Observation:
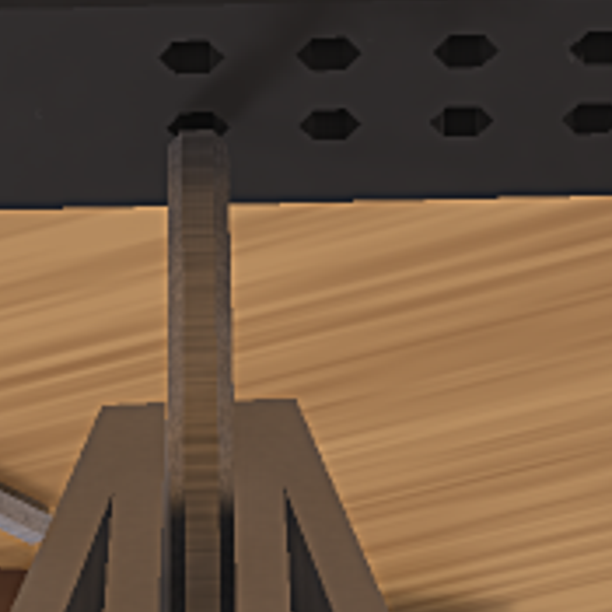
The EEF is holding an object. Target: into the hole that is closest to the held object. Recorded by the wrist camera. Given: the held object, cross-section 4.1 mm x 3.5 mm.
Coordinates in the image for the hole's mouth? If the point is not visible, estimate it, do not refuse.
(198, 128)
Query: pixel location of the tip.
(197, 143)
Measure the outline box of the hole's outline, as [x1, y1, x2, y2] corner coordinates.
[167, 112, 228, 143]
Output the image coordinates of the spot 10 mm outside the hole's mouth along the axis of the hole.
(196, 256)
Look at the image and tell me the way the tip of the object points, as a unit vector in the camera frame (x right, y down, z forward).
[-0.05, -0.73, 0.68]
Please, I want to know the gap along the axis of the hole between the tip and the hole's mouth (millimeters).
2 mm
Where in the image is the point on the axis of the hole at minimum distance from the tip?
(197, 148)
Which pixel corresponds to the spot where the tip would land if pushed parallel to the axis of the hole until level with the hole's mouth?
(197, 123)
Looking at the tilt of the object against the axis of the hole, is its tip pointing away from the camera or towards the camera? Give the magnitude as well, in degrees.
Away, 5°
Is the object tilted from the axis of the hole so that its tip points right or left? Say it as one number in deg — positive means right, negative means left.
-1
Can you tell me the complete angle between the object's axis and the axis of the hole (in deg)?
5°
